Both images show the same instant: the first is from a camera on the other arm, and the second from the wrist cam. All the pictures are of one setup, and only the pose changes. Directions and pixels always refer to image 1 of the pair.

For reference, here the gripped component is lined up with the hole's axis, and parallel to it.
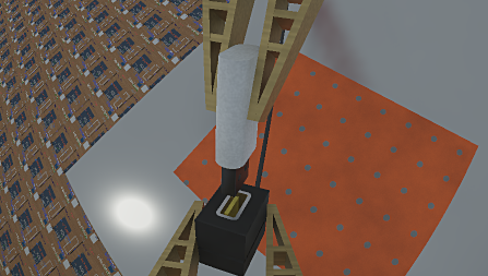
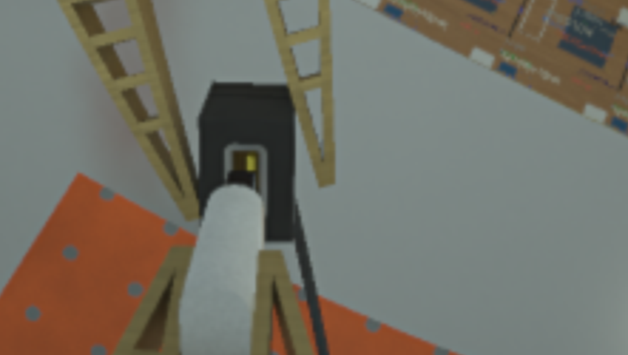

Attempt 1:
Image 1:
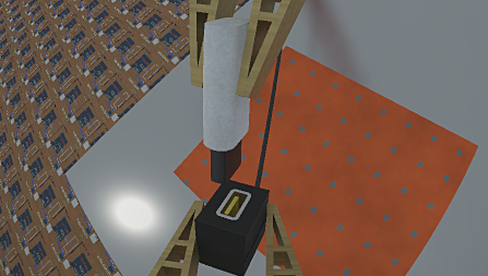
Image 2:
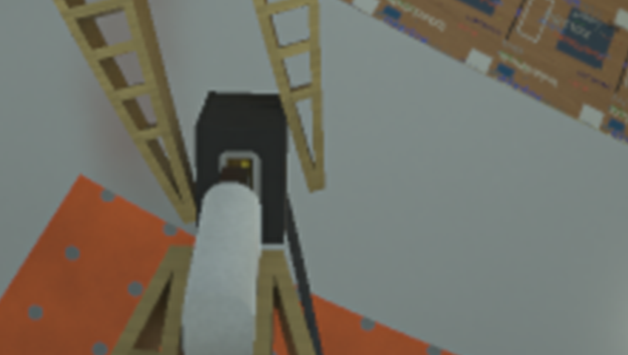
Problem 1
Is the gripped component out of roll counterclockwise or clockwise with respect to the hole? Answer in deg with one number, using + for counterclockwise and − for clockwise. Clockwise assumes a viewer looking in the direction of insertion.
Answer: 0
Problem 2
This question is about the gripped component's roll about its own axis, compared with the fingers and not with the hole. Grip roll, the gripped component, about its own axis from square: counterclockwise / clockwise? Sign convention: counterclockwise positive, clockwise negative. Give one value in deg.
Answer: 0
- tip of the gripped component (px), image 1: x=226, y=172
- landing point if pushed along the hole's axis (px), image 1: x=225, y=213

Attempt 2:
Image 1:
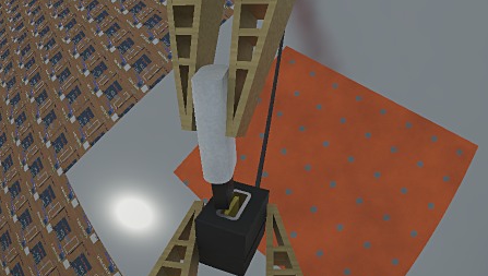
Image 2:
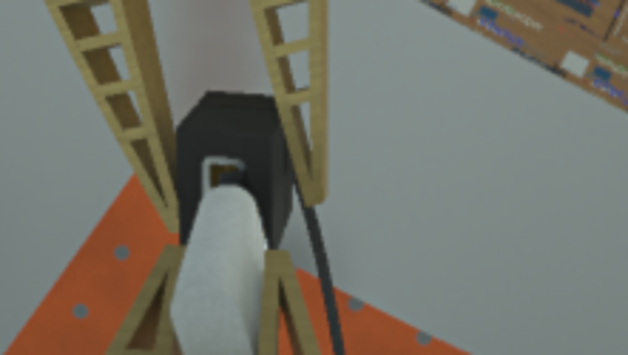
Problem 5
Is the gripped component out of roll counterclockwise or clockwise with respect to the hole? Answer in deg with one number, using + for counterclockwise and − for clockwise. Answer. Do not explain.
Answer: 14
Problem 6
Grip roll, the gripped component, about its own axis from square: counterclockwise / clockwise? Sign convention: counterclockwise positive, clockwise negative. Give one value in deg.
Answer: 14
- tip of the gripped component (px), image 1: x=225, y=198
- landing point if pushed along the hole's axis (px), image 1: x=225, y=201

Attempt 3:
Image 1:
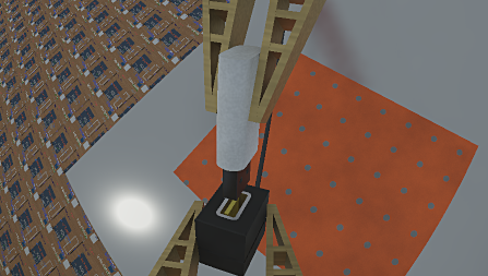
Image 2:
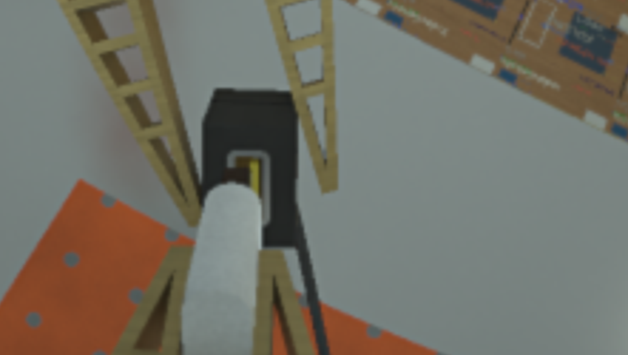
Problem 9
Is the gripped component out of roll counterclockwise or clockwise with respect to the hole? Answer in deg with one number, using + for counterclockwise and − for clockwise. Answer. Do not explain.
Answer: 0
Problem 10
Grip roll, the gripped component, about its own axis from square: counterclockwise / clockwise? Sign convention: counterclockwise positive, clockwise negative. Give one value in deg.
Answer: 0
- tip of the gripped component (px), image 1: x=236, y=188
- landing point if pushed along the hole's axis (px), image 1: x=235, y=208
